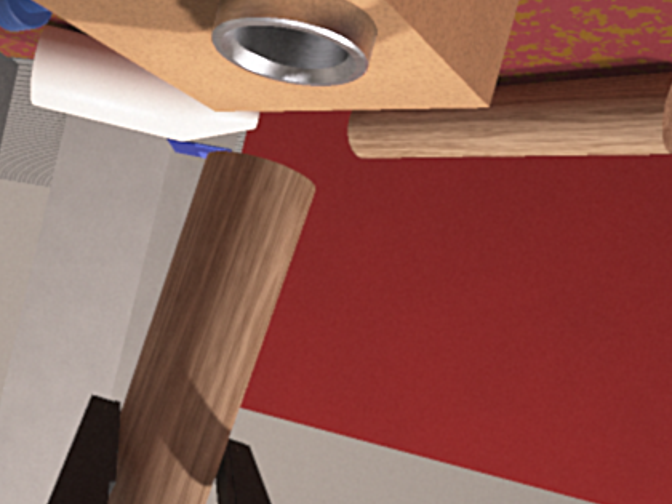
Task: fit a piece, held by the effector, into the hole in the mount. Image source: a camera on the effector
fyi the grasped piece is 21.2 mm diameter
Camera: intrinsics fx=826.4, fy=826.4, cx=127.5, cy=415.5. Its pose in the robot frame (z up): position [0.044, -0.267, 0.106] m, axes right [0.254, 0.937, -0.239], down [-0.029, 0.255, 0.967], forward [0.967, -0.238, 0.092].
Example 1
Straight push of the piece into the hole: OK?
Not yet. Swing the piece's tail end 5 deg right, pivoting on its tip. Shift the piece 1.0 mm farther from the camera. Then push it straight in.
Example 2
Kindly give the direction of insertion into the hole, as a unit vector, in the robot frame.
[0.00, 0.00, -1.00]
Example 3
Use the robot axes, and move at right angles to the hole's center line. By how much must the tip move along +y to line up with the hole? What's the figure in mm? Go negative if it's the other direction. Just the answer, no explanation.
-0.6
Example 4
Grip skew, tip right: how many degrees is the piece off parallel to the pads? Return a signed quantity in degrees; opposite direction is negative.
0
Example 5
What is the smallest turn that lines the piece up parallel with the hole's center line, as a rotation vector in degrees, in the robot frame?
[-4, 2, 0]
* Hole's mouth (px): (287, 56)
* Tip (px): (260, 173)
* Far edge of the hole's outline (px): (282, 75)
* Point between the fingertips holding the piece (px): (167, 426)
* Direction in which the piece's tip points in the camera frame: [0.32, -0.94, -0.08]
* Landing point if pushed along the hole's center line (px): (290, 54)
